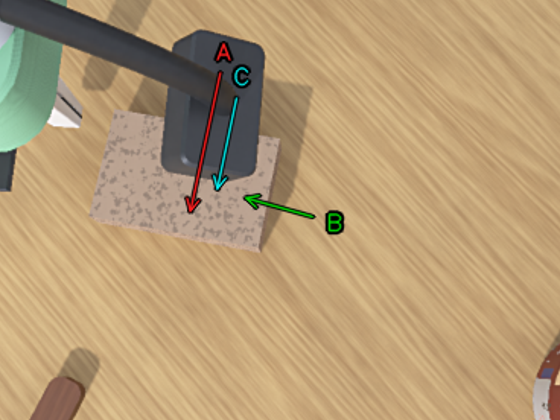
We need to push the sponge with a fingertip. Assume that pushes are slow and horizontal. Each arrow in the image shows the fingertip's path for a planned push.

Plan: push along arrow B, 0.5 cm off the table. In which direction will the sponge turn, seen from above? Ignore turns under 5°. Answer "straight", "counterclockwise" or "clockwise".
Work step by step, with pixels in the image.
The push goes from (312, 216) to (246, 198).
In the image, it goes mostly left.
The center of mass is at (188, 181).
The push's line passes through the center of mass.
Pushing left, through the center of mass, slides it with almost no turn.
Answer: straight
